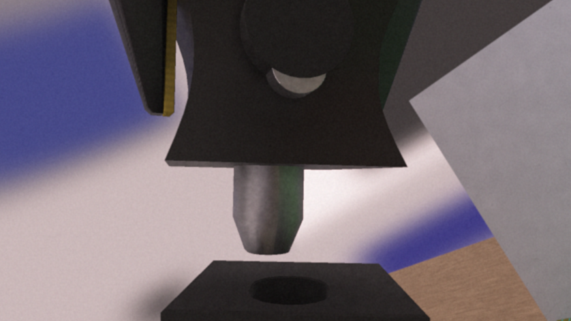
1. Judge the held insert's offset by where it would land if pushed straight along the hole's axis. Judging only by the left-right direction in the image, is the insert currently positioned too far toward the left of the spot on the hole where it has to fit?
Yes
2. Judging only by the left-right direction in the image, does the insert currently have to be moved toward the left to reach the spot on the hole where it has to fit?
No
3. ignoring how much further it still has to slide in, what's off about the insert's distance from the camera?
it's too close
